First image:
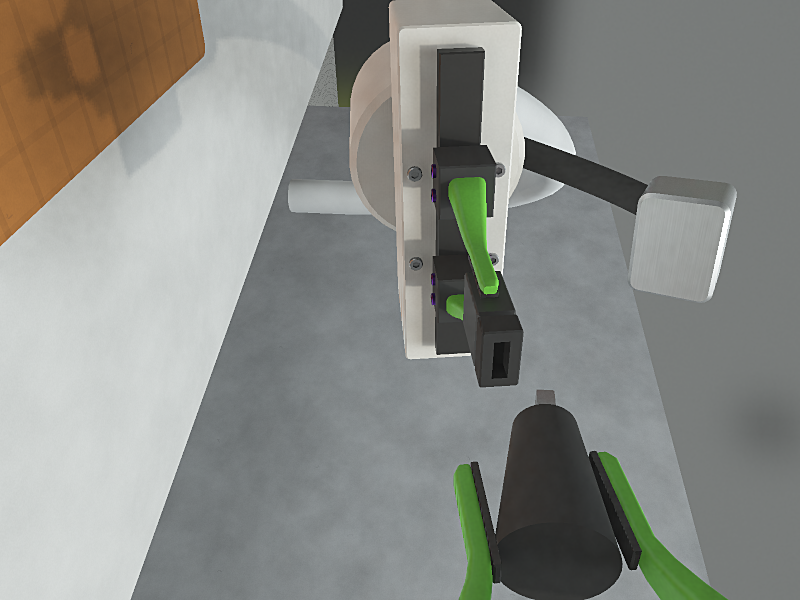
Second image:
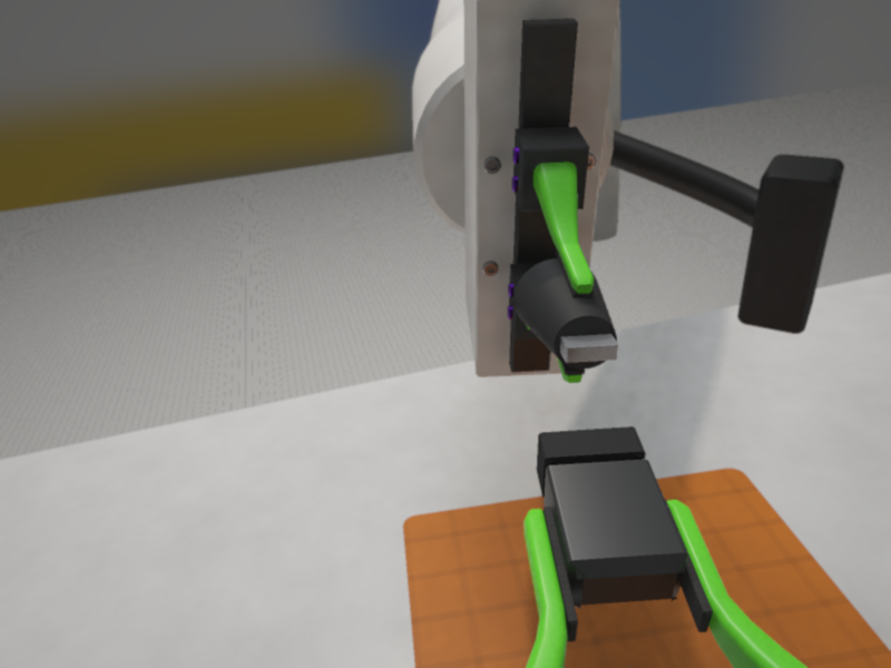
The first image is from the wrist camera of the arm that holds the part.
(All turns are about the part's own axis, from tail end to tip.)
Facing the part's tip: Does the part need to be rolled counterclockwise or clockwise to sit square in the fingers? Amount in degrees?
0°
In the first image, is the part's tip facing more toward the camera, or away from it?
away
